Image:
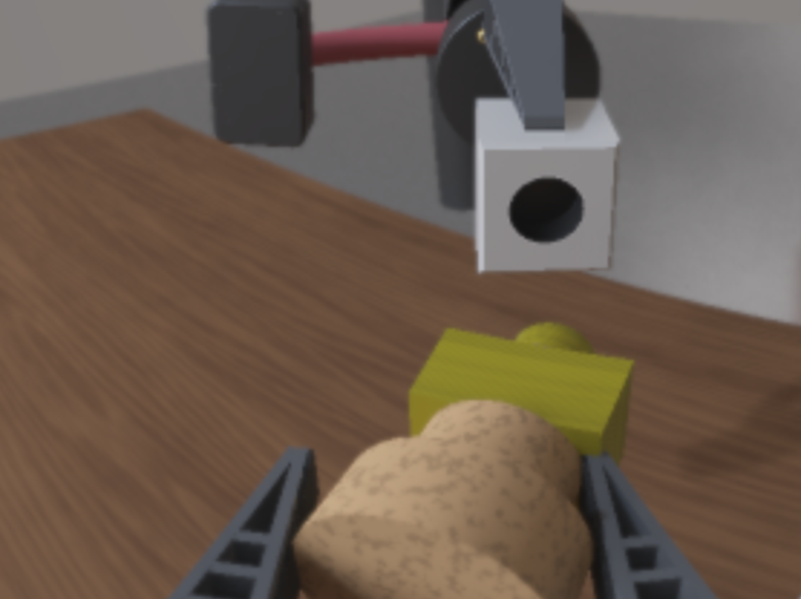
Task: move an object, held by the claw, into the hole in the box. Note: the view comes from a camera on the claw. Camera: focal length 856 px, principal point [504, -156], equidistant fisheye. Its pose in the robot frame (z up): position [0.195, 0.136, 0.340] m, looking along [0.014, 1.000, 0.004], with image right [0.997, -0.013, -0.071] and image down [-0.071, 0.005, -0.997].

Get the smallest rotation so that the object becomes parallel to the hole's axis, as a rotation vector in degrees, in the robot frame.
[1, -1, 21]

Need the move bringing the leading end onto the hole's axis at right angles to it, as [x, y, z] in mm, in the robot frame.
[3.6, 0.0, 3.1]

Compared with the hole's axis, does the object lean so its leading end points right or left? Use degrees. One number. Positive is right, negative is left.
21

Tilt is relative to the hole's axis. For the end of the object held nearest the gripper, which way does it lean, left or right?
left

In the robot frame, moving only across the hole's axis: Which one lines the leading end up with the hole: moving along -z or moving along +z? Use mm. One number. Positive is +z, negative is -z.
3.1

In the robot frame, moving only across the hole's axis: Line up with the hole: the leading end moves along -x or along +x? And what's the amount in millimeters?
3.6 mm +x

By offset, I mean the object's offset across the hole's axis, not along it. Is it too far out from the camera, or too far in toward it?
Too far out from the camera, 2.7 mm.

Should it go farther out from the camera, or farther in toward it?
Farther in toward the camera, 2.7 mm.

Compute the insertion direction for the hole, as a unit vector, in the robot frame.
[-0.03, 1.00, 0.04]

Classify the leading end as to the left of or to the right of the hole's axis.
Left

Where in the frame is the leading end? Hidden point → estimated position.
[555, 356]

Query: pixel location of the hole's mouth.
[546, 210]

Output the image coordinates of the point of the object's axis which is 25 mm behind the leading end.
[513, 439]

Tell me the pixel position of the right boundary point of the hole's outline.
[583, 203]

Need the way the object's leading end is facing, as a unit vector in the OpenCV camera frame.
[0.32, -0.04, 0.95]

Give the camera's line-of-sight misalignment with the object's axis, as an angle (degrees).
39

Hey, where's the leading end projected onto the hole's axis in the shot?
[574, 340]

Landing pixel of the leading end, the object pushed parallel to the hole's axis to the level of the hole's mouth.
[532, 223]
